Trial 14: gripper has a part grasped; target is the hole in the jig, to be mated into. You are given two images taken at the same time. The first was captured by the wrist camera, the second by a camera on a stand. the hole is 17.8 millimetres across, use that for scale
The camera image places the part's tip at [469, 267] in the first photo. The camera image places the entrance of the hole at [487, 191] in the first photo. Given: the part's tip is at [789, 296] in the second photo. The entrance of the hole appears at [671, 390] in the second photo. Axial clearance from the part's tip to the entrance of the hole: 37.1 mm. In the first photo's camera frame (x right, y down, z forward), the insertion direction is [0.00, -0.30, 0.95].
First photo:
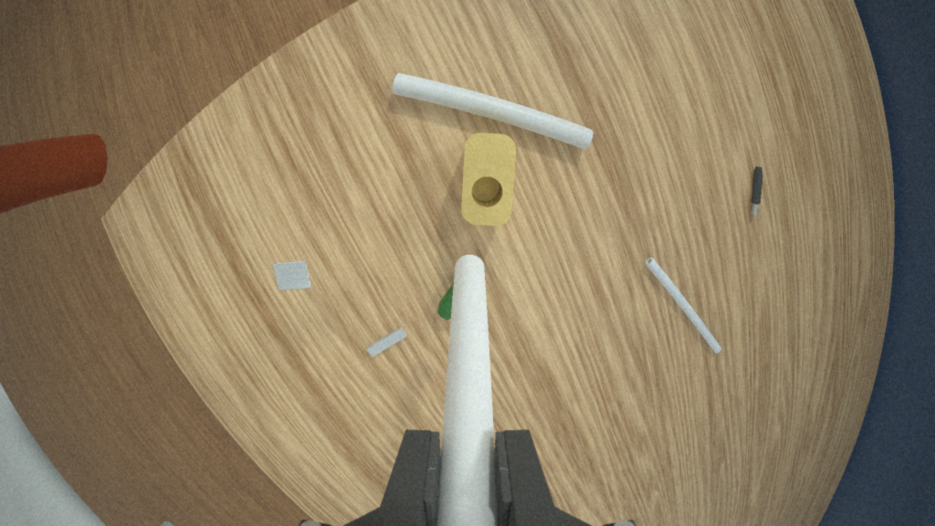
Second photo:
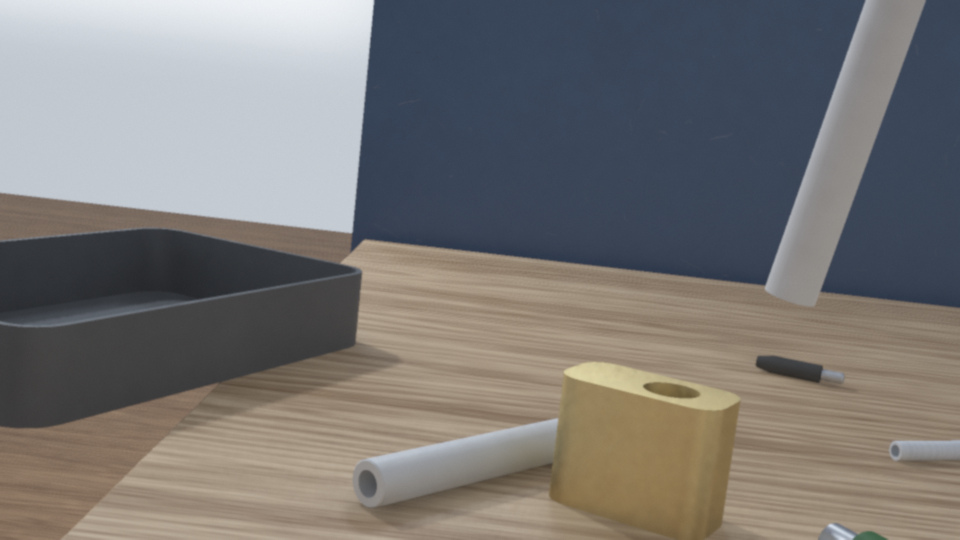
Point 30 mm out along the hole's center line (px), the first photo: [490, 198]
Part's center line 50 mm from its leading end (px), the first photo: [469, 330]
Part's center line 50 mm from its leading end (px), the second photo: [850, 127]
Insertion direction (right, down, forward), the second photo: [-0.11, 0.98, 0.17]
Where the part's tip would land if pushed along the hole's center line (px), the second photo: [770, 422]
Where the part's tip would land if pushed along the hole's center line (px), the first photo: [469, 248]

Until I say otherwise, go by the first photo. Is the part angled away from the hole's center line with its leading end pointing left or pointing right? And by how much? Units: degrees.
0°

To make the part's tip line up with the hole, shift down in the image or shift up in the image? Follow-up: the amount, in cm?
Up, 3.35 cm

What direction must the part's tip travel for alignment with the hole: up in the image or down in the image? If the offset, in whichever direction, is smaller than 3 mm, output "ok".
Up

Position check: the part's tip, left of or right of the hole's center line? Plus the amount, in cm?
Left, 1.02 cm

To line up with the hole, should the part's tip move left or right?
Right

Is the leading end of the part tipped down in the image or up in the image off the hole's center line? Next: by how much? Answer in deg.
Up, 11°

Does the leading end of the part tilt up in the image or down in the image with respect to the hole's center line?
Up

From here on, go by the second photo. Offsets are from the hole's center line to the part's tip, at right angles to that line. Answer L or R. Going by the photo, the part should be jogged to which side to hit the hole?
L
